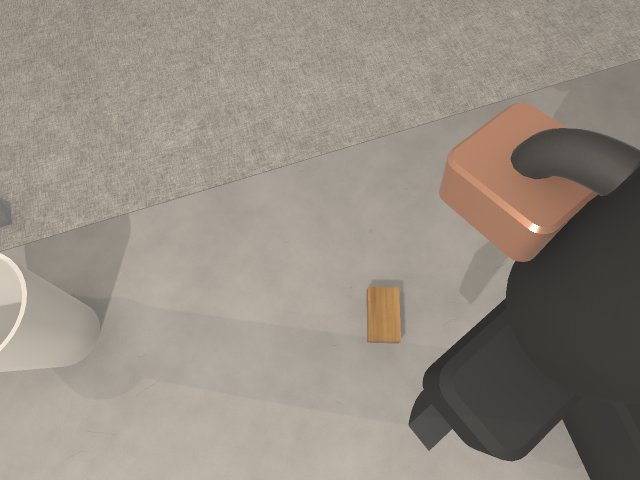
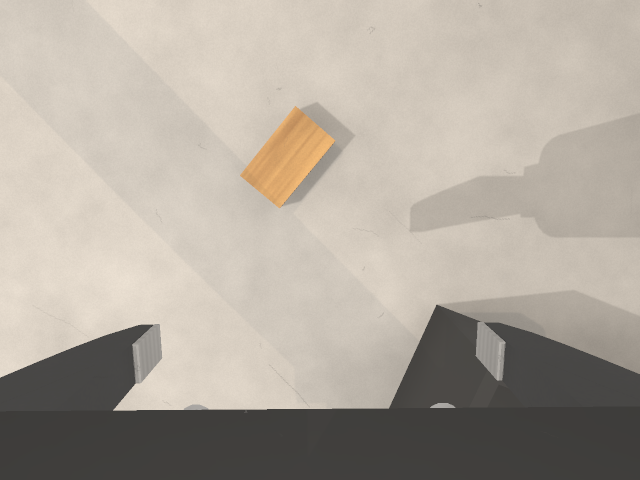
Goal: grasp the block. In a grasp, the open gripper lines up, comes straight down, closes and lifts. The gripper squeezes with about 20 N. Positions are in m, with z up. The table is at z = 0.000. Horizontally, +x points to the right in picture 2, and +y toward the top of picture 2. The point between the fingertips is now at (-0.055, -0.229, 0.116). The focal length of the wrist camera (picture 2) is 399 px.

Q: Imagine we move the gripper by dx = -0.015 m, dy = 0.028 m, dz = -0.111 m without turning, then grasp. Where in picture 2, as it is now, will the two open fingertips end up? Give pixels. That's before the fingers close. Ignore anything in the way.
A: (208, 211) and (375, 210)

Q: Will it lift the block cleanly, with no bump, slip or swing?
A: No.

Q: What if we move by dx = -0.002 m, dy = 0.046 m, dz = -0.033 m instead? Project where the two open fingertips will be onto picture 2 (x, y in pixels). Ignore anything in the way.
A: (182, 181) and (441, 180)

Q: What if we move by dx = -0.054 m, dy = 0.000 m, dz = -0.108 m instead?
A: (140, 262) and (305, 261)

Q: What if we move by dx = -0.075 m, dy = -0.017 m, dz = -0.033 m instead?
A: (2, 347) and (245, 345)

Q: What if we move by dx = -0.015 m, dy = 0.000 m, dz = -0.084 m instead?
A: (195, 272) and (380, 271)
